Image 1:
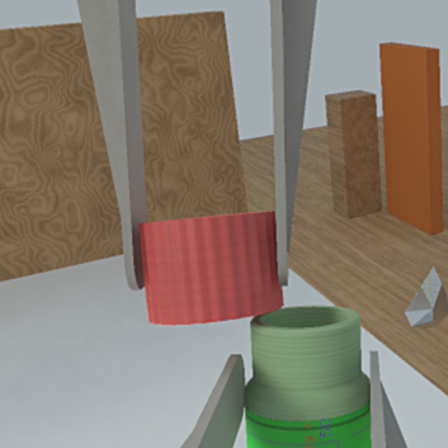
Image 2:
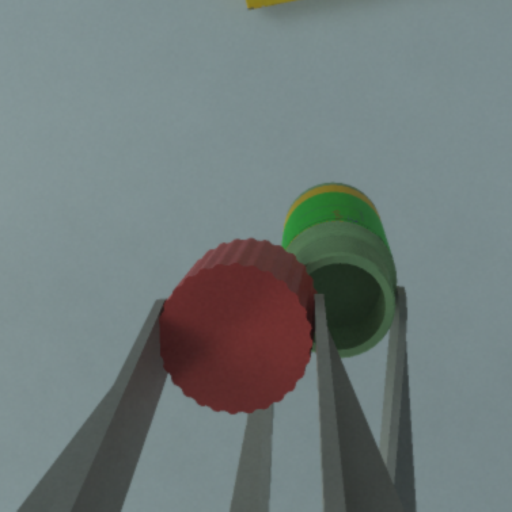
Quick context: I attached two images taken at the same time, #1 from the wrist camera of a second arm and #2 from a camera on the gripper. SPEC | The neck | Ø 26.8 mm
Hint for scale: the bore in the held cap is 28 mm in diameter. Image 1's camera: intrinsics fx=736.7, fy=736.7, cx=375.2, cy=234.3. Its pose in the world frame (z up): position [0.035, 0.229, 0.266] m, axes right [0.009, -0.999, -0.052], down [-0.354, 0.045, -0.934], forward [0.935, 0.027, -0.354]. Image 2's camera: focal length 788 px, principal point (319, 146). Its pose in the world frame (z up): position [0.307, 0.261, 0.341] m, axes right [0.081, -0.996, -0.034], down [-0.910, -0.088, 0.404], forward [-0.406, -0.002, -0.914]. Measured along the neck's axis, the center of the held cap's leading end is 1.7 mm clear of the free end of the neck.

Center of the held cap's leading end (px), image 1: (217, 312)
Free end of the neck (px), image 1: (305, 316)
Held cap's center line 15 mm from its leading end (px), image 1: (211, 250)
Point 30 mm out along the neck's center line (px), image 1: (300, 193)
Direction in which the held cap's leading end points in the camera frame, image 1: [0.09, 0.99, 0.05]
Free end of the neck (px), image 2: (339, 306)
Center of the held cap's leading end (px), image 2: (249, 305)
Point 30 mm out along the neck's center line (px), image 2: (345, 363)
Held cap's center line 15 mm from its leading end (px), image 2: (240, 326)
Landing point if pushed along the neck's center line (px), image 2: (250, 302)
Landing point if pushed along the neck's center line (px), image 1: (217, 318)

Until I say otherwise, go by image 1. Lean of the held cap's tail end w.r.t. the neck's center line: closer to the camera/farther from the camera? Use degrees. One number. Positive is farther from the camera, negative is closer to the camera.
4.6
